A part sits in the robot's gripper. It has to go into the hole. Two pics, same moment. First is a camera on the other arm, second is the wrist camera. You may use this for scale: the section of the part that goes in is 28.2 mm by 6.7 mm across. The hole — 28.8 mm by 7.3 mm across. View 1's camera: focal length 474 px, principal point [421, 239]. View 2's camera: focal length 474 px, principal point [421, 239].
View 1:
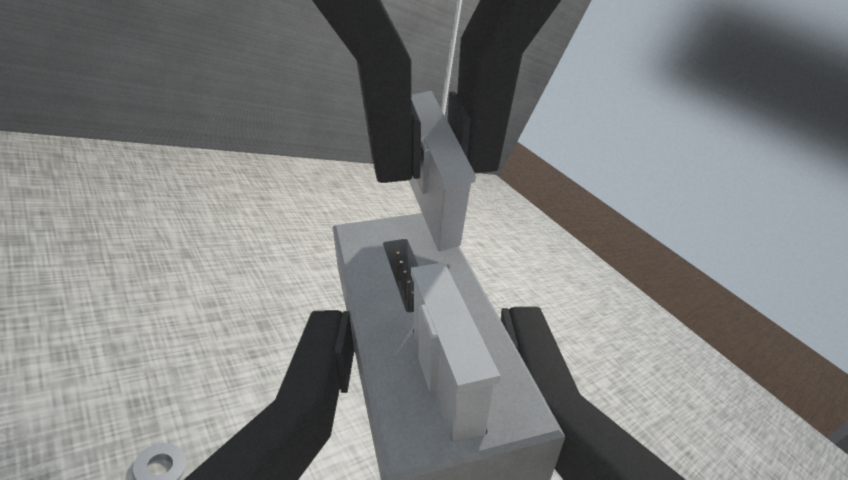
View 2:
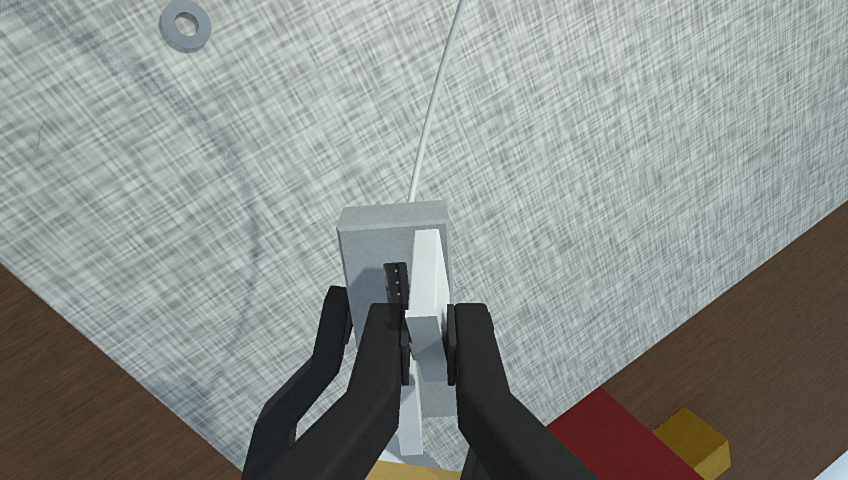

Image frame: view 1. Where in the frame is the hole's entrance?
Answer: [406, 272]

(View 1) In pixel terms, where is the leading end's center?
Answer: [432, 209]

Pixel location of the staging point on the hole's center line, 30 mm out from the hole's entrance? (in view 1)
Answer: [405, 168]

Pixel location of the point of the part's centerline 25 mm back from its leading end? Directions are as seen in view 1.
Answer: [437, 145]

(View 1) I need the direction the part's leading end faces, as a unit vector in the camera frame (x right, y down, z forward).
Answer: [-0.02, 0.56, 0.83]

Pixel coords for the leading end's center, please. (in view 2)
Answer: [432, 263]

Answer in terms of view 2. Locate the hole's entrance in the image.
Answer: [399, 302]

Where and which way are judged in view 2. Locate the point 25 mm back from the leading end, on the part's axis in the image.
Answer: [430, 338]

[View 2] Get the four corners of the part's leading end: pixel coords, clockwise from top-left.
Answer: [413, 229], [438, 227], [449, 293], [428, 294]

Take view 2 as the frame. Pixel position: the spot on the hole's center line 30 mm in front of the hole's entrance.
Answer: [395, 365]

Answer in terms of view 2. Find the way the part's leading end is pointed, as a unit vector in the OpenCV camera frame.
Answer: [0.04, -0.71, 0.70]

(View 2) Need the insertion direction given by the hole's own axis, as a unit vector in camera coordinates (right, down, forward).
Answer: [-0.01, -0.44, 0.90]

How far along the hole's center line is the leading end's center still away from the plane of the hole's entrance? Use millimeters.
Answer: 7.0 mm

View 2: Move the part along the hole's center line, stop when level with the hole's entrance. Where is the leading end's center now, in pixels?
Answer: [432, 252]

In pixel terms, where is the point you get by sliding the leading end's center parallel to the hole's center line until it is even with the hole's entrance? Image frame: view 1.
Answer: [432, 229]

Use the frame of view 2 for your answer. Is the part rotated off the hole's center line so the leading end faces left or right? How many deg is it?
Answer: Right, 3 degrees

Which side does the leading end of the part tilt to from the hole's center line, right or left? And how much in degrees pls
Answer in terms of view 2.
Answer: Right, 3 degrees

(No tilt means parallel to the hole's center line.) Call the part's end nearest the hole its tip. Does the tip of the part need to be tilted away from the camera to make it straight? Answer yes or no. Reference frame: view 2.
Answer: yes

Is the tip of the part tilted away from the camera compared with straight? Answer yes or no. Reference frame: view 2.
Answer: no

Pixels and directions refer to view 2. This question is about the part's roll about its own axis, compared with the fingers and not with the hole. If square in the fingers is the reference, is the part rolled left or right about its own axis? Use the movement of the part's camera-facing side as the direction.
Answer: Left

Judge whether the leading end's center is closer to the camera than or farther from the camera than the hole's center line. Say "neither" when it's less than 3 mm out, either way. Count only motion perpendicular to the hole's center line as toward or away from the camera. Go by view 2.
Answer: Closer

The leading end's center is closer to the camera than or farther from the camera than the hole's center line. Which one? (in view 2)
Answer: Closer

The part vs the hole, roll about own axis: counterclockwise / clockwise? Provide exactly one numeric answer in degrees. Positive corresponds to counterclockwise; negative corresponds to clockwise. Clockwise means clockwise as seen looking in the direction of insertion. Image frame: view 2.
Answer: 4

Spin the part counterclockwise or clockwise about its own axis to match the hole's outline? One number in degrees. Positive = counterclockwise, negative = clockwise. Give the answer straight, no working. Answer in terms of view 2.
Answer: -4

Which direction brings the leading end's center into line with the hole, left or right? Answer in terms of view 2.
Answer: Left
